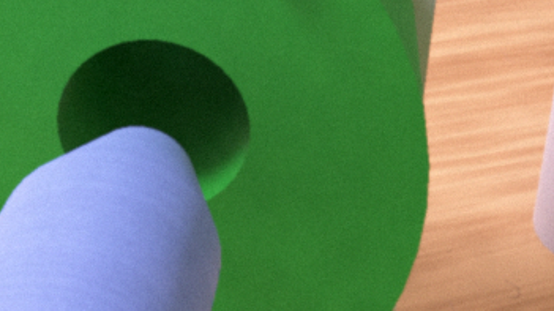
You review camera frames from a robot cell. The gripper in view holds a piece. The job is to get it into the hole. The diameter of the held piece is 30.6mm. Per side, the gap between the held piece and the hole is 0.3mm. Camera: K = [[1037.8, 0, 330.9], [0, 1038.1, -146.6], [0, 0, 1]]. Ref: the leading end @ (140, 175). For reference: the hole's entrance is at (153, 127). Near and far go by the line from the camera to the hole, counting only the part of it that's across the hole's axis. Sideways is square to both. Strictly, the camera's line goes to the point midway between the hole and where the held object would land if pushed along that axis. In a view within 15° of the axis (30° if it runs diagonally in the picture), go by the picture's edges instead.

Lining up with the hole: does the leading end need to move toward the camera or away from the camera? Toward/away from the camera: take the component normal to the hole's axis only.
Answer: toward

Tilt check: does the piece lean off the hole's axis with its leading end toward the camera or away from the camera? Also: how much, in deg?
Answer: away, 0.4°
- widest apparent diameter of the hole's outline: 195 px
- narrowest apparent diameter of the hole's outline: 169 px
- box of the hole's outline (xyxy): [57, 39, 250, 211]
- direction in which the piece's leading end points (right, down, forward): [0.05, -0.27, 0.96]
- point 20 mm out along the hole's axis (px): (125, 202)
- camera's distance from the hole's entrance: 17.5 cm
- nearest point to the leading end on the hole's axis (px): (141, 160)
